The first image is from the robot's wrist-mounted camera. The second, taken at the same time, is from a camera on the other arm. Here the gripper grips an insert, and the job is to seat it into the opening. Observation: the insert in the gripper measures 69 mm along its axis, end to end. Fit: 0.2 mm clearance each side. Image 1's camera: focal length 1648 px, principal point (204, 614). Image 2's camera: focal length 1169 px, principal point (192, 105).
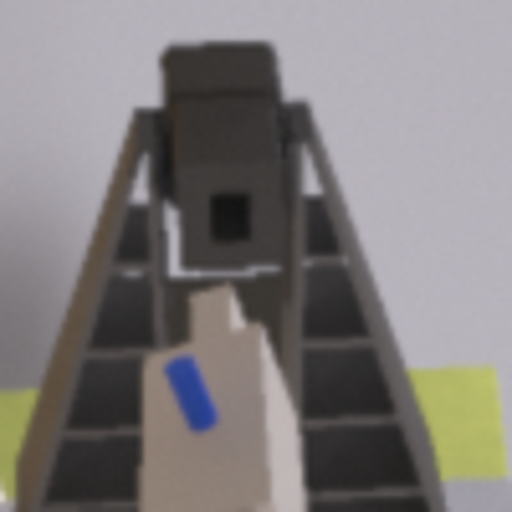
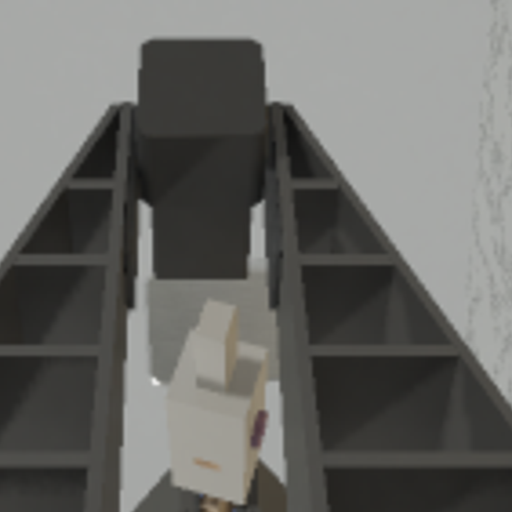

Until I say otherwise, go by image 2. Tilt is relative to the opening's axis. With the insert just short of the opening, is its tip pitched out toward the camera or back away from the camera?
Out toward the camera
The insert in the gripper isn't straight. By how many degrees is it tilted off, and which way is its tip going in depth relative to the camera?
2°, tip toward the camera
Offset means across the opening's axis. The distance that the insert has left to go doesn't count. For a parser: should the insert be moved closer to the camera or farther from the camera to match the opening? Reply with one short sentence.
It should be moved farther from the camera.
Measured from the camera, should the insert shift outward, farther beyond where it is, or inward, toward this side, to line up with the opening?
Outward
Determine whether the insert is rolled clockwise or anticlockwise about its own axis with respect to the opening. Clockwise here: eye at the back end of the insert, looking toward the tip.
Anticlockwise
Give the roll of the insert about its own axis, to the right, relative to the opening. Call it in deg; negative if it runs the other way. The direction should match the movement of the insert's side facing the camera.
-18
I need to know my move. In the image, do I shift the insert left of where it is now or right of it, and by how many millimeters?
Left of it, 3 mm
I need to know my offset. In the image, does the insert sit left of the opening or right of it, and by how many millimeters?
Right of it, 3 mm
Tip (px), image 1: (219, 312)
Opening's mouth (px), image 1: (231, 218)
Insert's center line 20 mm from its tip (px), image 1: (222, 399)
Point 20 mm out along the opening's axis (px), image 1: (239, 299)
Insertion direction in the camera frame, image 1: [-0.04, -0.70, 0.71]
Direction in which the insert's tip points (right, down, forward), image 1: [-0.01, -0.67, 0.74]
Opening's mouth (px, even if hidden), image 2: (200, 237)
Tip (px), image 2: (215, 319)
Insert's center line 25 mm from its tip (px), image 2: (217, 393)
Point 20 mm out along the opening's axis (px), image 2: (200, 311)
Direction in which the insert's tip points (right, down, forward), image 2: [-0.03, -0.68, -0.73]
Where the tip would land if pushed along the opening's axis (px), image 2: (217, 248)
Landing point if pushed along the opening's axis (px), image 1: (212, 233)
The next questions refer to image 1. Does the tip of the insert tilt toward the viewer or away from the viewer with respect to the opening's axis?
Away
